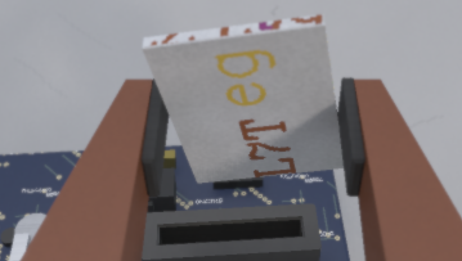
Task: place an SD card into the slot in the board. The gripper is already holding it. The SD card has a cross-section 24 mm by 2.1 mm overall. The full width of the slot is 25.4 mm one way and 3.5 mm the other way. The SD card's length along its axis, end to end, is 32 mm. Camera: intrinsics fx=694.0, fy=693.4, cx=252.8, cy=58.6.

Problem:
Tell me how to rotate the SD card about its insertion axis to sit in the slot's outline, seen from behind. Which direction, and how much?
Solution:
Counterclockwise, 4 degrees
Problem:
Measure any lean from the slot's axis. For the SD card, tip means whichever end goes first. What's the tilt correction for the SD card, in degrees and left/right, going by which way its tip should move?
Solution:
10° left
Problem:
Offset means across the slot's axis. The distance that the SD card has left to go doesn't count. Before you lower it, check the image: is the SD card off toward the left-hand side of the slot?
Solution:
No
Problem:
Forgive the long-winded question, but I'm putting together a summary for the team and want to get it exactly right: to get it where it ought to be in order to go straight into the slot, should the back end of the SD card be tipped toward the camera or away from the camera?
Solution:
Away
